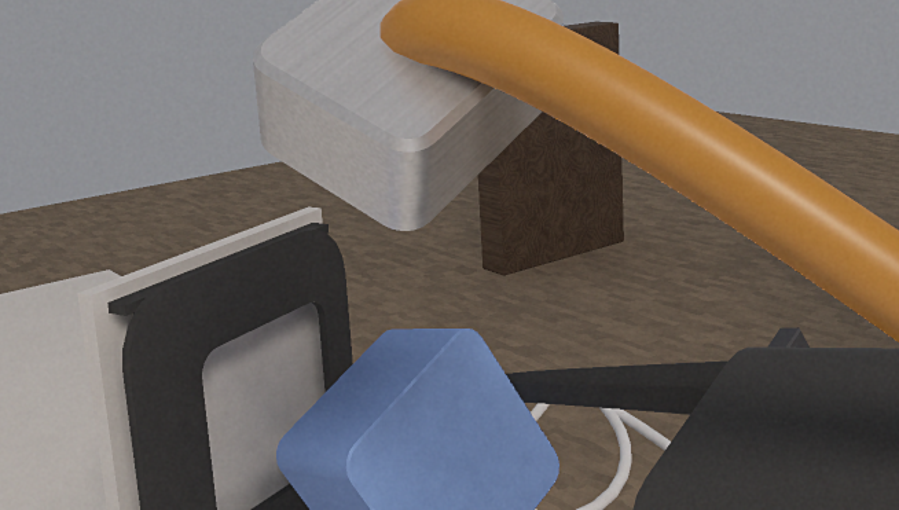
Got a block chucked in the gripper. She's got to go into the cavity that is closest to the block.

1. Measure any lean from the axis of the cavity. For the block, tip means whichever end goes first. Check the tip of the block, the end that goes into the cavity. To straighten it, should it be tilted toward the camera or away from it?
Toward the camera
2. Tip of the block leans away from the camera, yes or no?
Yes
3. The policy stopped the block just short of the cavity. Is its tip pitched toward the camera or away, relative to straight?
Its tip is pitched away from the camera.
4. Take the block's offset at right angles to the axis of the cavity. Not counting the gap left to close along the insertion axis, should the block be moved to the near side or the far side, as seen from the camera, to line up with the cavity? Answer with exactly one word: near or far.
near
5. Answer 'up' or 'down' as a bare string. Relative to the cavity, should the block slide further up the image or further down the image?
up
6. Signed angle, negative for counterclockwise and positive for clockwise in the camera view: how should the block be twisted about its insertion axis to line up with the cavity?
23°
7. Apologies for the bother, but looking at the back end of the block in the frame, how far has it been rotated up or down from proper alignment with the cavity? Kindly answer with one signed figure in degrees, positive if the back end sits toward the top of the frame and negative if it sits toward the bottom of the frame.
+3°
